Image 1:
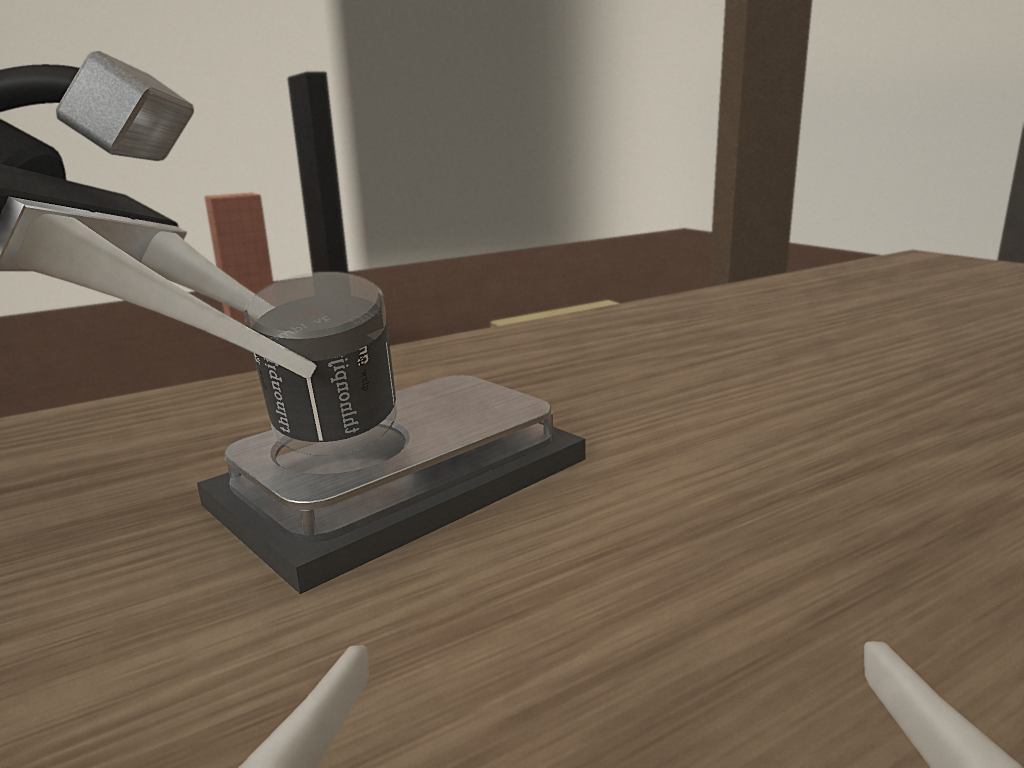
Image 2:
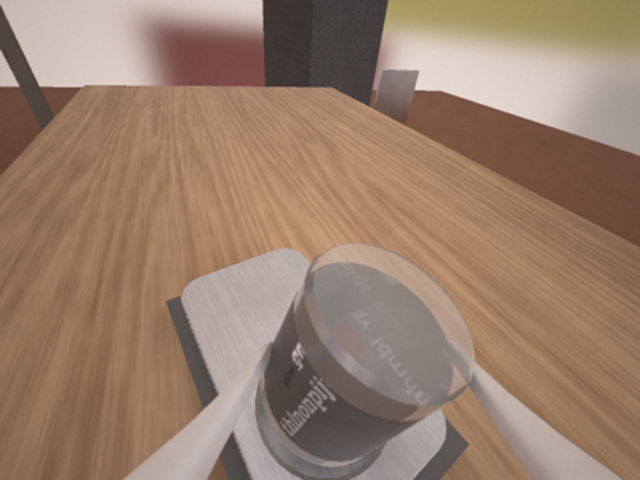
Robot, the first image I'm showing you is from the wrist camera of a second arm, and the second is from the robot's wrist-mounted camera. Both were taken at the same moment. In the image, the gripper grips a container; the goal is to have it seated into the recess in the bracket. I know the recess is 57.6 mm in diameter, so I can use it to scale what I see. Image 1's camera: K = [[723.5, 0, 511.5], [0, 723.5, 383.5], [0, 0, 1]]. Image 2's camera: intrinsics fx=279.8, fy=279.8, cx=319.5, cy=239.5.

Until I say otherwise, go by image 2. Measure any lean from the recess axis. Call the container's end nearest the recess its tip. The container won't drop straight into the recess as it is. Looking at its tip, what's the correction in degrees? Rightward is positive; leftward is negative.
+14.7°

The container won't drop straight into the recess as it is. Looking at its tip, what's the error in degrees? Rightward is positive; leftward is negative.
-14.7°

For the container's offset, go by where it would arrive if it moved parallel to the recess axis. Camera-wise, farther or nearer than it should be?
Nearer

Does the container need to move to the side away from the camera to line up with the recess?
Yes

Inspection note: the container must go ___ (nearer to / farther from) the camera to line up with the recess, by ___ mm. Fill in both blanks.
Farther from, 1.4 mm

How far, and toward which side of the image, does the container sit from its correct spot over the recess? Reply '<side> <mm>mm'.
left 1.1mm
